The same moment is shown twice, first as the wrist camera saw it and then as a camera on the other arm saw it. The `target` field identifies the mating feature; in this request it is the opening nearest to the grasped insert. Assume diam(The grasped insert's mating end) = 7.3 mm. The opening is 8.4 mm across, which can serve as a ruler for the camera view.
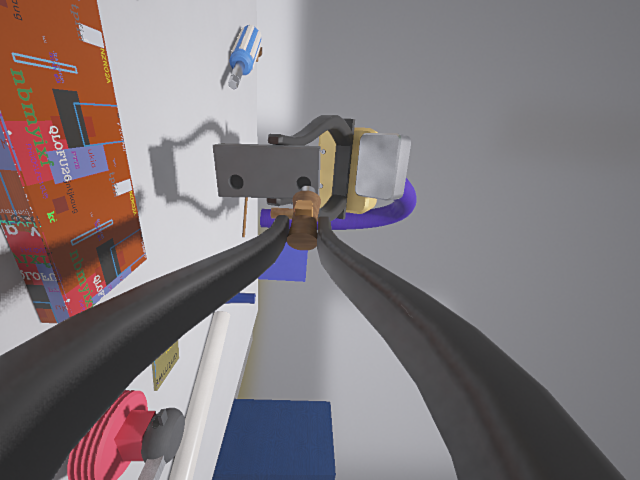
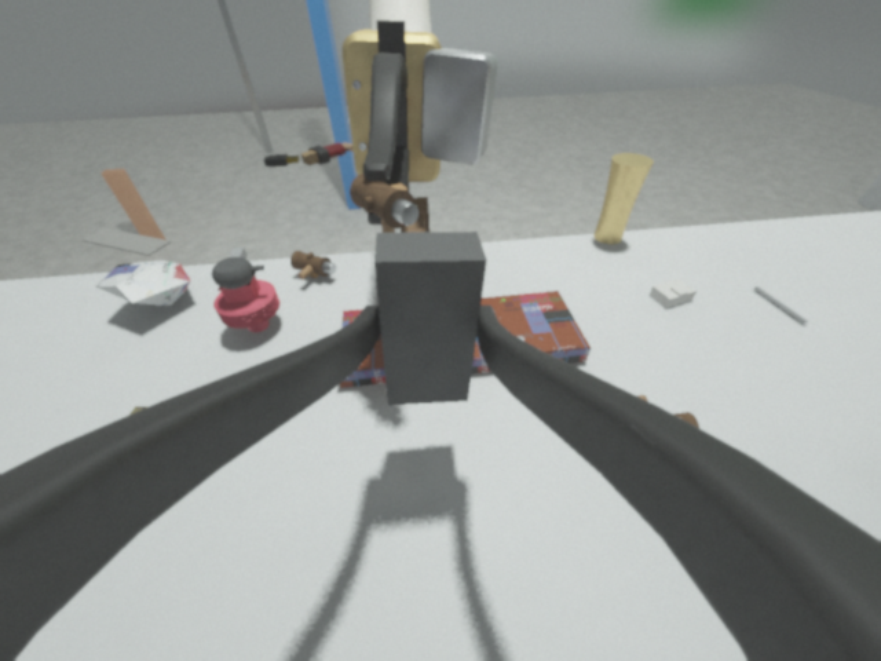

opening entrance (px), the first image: (303, 184)
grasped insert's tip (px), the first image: (308, 191)
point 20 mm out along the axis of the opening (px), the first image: (301, 191)
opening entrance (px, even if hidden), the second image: (409, 259)
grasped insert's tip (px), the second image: (410, 215)
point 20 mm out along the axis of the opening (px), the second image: (407, 227)
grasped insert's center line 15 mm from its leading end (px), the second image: (385, 202)
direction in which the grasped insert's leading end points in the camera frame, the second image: [0.62, 0.50, -0.60]
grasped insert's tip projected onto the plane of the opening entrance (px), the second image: (412, 249)
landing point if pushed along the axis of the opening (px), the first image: (309, 182)
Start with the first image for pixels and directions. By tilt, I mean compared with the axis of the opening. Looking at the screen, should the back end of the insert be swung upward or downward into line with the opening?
upward
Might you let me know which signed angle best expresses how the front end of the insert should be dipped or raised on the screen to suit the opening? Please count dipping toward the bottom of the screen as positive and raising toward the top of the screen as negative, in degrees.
+33.3°
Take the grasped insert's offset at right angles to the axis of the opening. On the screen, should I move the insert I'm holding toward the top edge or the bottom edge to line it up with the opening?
bottom
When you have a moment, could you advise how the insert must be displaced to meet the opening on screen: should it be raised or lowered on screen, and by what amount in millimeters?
Lowered, 0.9 mm
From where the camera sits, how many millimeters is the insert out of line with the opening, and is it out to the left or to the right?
3.1 mm, to the right
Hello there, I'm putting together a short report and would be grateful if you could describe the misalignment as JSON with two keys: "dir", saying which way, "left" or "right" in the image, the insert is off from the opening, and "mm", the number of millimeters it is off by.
{"dir": "right", "mm": 3.1}
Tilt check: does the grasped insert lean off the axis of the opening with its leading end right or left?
right
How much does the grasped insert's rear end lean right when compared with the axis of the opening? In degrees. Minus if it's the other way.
-3.8
